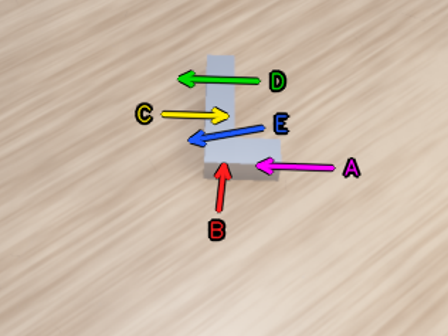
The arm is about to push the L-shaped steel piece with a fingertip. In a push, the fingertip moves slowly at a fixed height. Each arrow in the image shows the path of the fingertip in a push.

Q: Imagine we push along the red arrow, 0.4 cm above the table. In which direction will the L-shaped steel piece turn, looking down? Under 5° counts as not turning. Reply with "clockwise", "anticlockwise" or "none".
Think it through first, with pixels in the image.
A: The push goes from (218, 210) to (224, 165).
In the image, it goes mostly up.
The center of mass is at (228, 125). Projected to the push's height, it's at (228, 130).
The push's line passes through the center of mass.
Pushing up, through the center of mass, slides it with almost no turn.
Answer: none
